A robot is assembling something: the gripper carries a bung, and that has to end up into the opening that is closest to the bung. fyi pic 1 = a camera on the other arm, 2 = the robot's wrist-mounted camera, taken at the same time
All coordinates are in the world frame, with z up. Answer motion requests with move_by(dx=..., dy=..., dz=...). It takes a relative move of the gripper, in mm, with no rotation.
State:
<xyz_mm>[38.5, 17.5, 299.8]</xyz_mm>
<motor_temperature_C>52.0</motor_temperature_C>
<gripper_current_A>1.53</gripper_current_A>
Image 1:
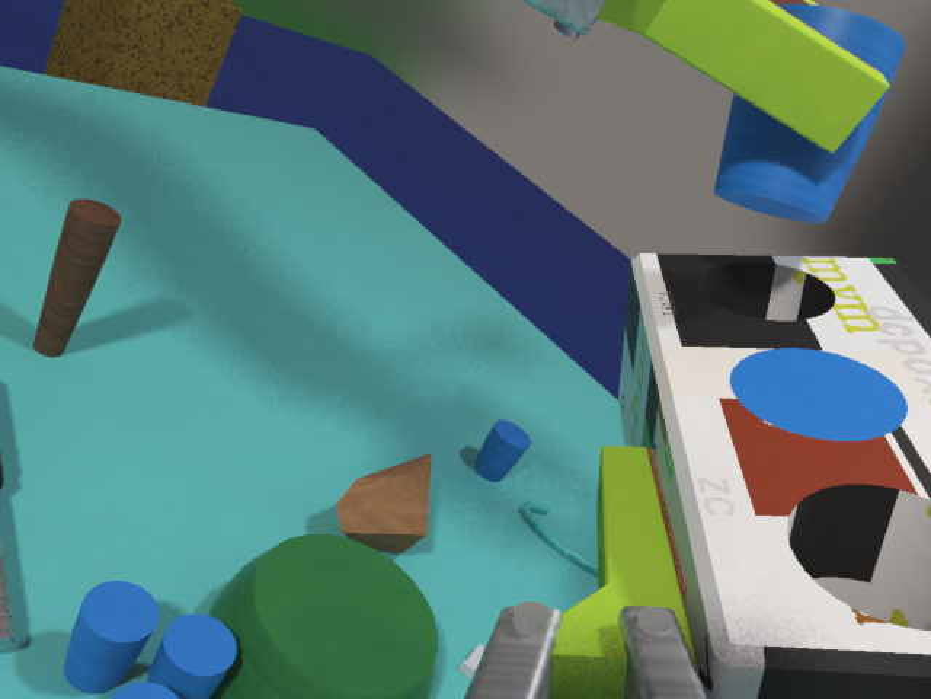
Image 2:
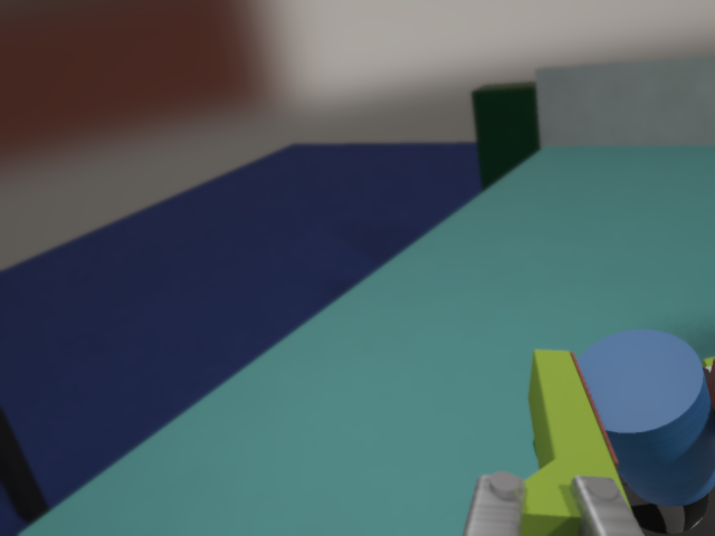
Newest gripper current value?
1.53 A
